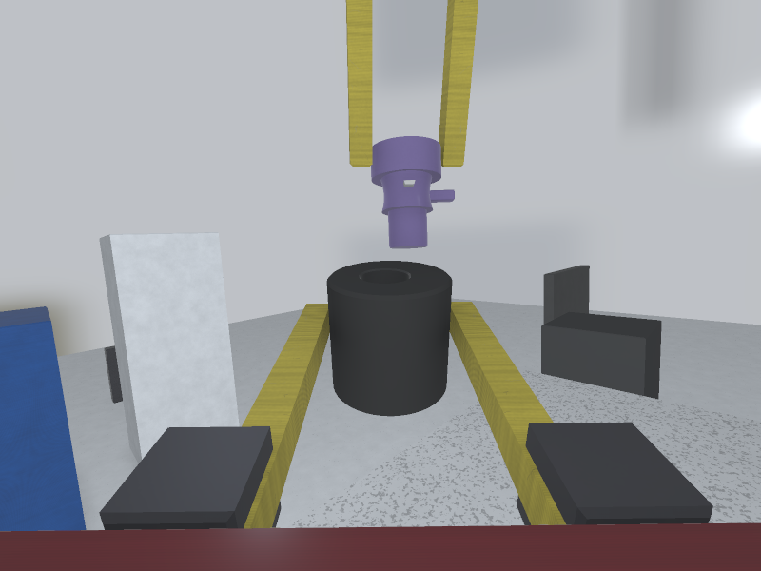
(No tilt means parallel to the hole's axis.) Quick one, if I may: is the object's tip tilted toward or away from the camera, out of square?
Toward

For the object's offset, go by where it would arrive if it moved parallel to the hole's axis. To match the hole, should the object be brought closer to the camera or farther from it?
Closer

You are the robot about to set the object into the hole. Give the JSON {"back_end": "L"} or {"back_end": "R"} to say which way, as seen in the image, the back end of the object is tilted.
{"back_end": "L"}

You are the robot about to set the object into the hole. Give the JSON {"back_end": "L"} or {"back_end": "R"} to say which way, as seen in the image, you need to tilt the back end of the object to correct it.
{"back_end": "R"}

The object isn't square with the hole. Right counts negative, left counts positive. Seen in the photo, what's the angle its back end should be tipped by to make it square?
-2°

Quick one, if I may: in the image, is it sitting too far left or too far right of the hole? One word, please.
right
